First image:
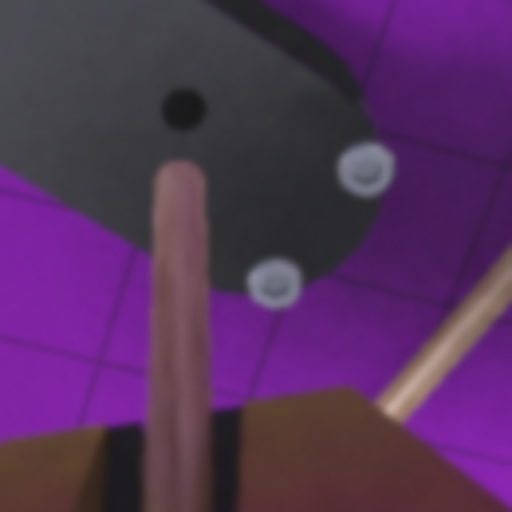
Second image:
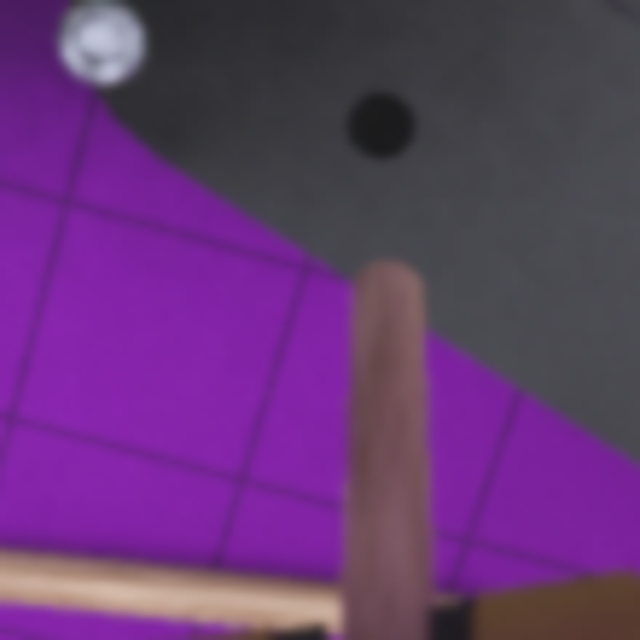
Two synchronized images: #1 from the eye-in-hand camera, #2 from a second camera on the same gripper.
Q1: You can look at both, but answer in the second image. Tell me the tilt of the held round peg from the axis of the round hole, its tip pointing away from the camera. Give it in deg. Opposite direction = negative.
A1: -2
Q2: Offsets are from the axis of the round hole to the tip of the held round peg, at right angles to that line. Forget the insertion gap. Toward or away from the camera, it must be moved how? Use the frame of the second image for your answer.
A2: Toward the camera
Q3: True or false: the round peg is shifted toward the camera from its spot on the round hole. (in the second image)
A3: False
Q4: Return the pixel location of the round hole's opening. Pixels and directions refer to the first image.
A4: (184, 109)
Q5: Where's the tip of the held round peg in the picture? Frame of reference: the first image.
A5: (180, 183)
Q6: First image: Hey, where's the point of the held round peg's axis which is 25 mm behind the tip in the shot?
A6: (179, 308)
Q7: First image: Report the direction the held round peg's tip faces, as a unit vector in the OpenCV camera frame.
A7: [0.00, -0.40, 0.92]
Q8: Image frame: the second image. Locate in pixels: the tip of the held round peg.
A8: (387, 294)
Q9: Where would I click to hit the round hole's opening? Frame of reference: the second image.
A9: (381, 126)
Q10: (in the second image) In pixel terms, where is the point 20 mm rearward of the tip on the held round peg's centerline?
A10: (387, 439)
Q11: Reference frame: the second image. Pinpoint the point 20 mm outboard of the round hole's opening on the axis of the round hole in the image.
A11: (377, 219)
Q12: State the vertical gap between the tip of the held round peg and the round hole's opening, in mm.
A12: 26
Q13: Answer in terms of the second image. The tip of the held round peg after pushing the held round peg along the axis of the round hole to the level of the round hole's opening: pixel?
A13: (390, 164)
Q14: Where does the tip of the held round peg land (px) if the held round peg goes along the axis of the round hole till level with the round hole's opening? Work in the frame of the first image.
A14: (177, 84)
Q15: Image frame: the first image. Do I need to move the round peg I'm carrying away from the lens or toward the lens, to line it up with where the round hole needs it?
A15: I need to move it away from the lens.
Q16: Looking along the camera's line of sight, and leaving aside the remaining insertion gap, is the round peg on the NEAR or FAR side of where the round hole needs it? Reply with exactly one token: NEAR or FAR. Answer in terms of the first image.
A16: NEAR
